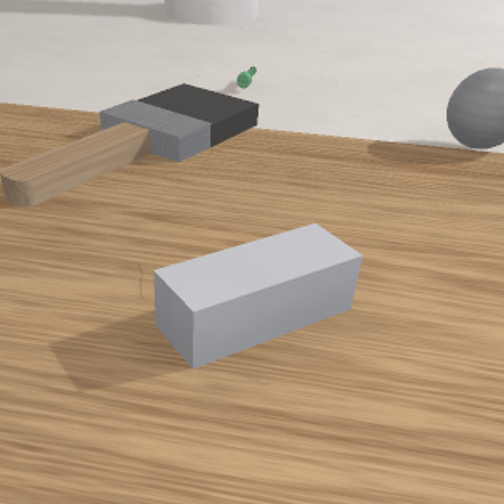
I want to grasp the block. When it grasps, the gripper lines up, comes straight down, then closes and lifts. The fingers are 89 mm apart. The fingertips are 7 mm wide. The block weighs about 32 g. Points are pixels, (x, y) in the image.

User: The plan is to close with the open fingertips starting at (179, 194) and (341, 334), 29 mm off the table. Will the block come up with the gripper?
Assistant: No.
